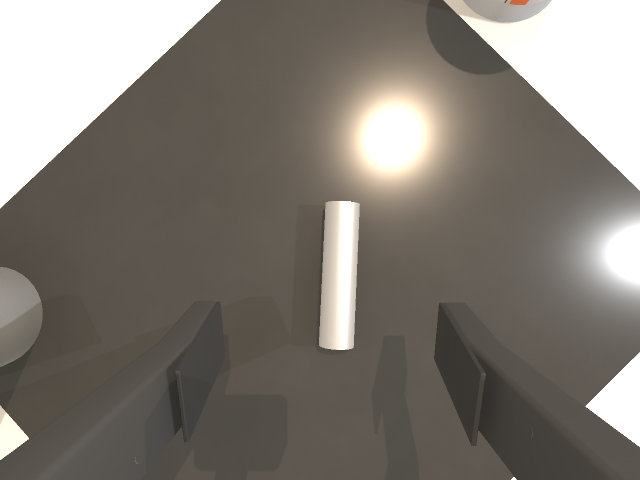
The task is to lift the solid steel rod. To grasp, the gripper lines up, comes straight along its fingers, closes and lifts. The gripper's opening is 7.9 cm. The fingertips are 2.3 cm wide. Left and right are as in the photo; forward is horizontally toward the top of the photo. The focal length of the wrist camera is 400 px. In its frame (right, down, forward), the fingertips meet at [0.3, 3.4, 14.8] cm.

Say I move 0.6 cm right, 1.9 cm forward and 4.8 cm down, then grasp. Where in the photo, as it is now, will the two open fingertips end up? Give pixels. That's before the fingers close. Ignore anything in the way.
[261, 274] and [421, 274]

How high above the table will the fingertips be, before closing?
1.3 cm

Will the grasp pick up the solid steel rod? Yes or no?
Yes

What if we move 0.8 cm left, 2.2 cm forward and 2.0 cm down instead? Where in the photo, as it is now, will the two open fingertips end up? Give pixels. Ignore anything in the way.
[216, 270] and [402, 270]

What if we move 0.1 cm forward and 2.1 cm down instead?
[235, 319] and [422, 320]

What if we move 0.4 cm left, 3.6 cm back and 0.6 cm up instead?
[206, 434] and [430, 437]

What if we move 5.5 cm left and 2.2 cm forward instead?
[79, 270] and [287, 271]

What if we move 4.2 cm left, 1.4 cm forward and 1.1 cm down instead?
[127, 288] and [322, 289]

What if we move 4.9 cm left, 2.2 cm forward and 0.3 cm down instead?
[98, 269] and [303, 269]
